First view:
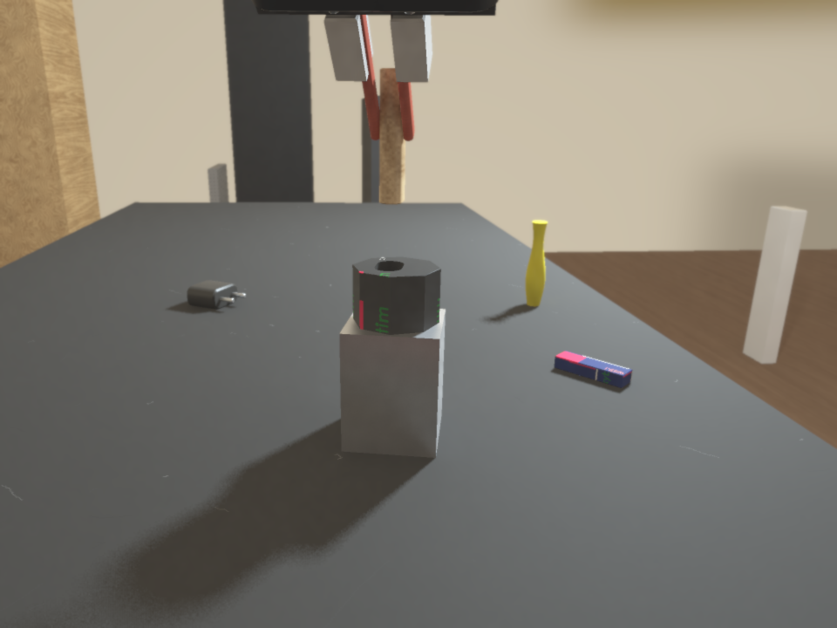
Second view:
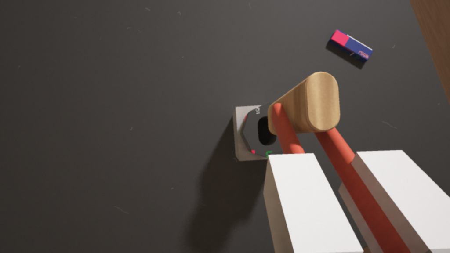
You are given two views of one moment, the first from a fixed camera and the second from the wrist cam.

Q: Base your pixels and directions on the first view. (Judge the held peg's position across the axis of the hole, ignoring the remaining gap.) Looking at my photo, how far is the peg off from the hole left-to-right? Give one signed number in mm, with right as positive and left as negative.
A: +1.3 mm
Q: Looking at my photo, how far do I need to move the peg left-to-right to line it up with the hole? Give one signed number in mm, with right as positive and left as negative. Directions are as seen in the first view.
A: -1.3 mm
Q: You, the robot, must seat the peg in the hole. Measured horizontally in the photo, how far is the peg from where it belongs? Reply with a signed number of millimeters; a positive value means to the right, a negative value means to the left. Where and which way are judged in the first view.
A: +1.3 mm
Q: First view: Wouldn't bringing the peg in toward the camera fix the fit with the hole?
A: Yes
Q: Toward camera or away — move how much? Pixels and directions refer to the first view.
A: 7.0 mm toward the camera.
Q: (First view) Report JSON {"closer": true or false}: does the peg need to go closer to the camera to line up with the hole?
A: {"closer": true}
